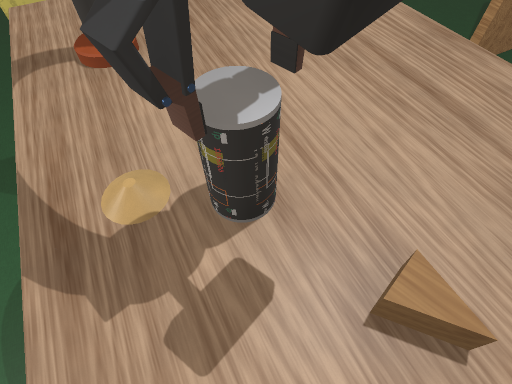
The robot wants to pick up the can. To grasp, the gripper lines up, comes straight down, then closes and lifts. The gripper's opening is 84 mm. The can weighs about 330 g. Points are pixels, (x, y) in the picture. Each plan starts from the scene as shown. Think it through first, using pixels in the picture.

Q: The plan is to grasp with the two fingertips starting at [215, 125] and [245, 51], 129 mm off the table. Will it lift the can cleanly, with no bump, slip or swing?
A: Way in: clear.
Between the pads: nothing. They close 7 mm short of it.
Answer: No

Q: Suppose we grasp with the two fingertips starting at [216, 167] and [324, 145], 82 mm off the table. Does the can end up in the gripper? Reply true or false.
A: Way in: a finger hits the can at [206, 115].
Answer: false
